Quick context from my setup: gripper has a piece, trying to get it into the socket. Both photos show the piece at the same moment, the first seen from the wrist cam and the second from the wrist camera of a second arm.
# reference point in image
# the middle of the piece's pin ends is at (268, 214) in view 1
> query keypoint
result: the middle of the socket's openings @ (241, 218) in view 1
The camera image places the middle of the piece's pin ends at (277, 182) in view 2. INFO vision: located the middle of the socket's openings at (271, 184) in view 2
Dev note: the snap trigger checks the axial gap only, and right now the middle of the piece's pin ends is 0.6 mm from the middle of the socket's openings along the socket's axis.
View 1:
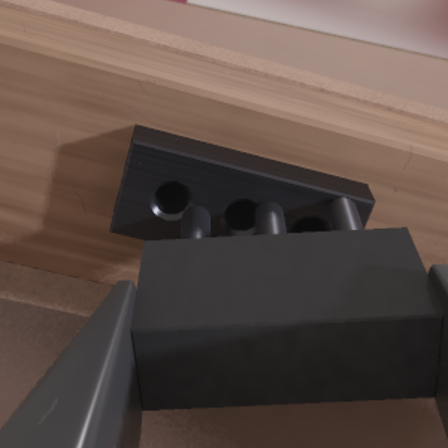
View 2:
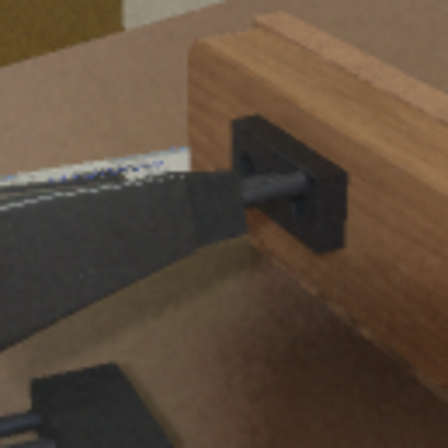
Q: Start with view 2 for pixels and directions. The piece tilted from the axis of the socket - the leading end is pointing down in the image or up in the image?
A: up
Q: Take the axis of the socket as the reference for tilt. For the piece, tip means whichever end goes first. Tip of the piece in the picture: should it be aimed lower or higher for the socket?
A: lower
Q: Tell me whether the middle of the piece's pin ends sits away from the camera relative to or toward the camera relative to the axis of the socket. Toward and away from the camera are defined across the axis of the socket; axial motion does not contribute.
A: toward
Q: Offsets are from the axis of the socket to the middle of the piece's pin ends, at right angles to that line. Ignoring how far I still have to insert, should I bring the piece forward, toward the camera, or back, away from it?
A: I should bring it back.
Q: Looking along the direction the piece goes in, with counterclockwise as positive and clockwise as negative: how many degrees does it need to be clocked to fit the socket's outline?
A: -19°
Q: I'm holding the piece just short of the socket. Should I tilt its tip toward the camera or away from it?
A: Away from the camera.
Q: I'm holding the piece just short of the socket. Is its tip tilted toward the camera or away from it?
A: Toward the camera.
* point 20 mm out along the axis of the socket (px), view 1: (248, 281)
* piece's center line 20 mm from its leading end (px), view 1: (277, 283)
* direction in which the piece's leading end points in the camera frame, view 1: [0.00, -0.48, 0.88]
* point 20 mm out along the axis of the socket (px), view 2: (191, 201)
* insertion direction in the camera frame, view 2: [0.92, -0.26, 0.30]
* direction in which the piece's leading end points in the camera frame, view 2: [0.92, -0.30, 0.26]
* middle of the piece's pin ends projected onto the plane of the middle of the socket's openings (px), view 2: (280, 181)
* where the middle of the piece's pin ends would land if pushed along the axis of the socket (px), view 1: (268, 212)
